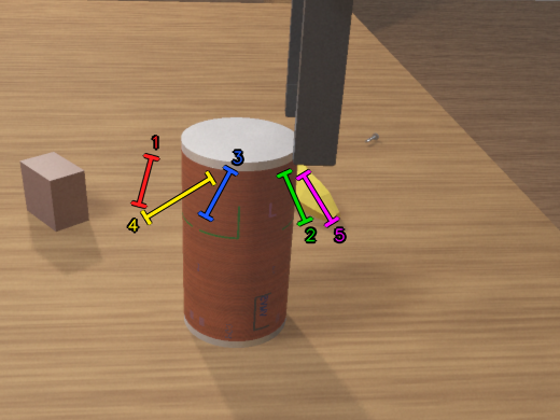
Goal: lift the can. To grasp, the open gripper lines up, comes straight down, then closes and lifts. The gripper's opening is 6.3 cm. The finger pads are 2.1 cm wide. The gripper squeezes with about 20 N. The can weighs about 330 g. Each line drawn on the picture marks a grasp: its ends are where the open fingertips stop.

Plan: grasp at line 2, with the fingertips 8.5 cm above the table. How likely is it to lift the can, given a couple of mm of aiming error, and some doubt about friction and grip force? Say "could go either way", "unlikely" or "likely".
unlikely
